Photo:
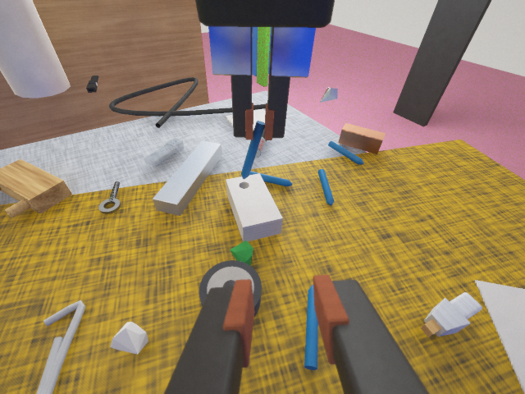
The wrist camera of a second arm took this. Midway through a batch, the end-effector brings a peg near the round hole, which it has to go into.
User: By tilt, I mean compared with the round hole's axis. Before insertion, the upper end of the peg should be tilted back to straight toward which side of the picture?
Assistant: Left

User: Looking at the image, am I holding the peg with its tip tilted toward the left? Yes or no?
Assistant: Yes

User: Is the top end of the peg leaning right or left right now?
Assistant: Right

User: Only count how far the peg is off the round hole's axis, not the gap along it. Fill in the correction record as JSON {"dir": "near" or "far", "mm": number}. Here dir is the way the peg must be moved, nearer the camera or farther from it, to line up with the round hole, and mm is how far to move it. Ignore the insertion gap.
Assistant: {"dir": "far", "mm": 5}

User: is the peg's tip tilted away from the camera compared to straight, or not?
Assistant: no

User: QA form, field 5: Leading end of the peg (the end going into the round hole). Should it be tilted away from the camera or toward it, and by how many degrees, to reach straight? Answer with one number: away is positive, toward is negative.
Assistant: 9.2°
